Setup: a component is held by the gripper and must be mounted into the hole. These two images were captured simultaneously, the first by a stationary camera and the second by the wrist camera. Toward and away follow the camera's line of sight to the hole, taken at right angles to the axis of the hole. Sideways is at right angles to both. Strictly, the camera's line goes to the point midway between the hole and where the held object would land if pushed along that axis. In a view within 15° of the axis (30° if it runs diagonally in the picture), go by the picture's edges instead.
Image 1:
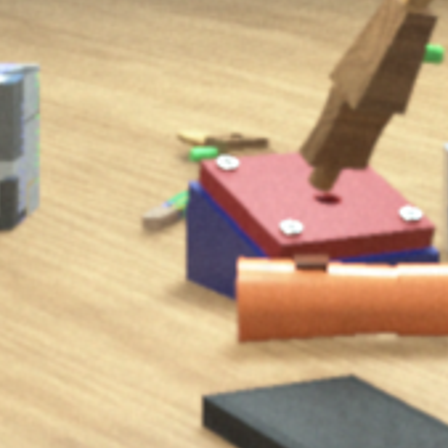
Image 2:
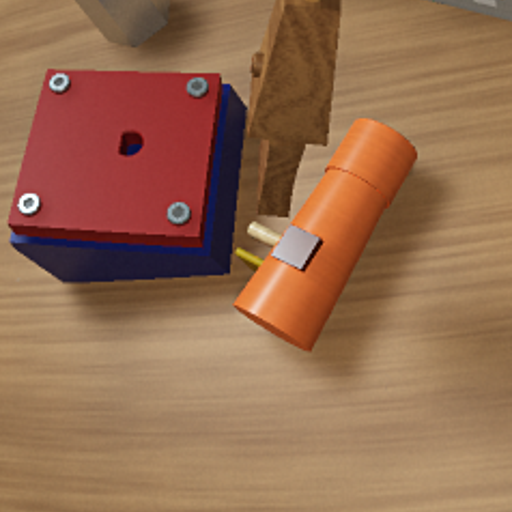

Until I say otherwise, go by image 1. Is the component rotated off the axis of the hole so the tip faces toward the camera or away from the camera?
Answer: Away
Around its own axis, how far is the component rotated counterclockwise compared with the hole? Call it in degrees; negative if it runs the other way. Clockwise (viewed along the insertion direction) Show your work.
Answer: Across its tip, its midline runs from (308, 184) to (330, 185)
Matched to the hole, that would run from (308, 183) to (330, 186)
So it's rolled about 2° counterclockwise
Answer: 2
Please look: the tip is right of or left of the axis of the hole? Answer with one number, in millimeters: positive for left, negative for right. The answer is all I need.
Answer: 2.8
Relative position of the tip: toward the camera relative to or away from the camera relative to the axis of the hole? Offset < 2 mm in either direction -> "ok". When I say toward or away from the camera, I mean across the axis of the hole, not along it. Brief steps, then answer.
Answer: Image 1: tip at (319, 184), hole at (327, 198)
Image 2: tip at (269, 202), hole at (129, 142)
Let g be the gap along the axis, d the offset away from image 1's camera, and s the offset to the right in image 1
s ≈ -2.8 mm
In image 1 it looks 3.0 mm out along the axis: 0.9 g + 0.43 d = 3.0
In image 2 it looks 22.0 mm across the axis (right is positive): -0.48 d + 0.88 s = 22.0
Solving: g = 27.7 mm, d = -51.0 mm
Answer: Toward
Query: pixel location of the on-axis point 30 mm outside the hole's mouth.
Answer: (345, 101)
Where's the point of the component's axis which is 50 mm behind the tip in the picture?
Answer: (404, 24)
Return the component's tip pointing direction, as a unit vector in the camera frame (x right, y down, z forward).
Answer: [-0.46, 0.83, 0.32]
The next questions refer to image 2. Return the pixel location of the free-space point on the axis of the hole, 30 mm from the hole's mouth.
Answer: (102, 76)
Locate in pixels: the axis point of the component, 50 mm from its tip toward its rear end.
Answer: (307, 17)
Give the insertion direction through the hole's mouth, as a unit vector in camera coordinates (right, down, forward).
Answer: [-0.01, 0.59, 0.81]
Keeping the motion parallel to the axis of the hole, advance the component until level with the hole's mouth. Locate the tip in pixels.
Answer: (278, 255)
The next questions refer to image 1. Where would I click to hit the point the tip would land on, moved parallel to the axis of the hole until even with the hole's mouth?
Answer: (302, 281)
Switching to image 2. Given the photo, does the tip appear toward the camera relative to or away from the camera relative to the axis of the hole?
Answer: Toward
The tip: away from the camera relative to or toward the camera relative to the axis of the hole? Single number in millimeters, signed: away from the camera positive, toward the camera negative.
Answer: -43.3
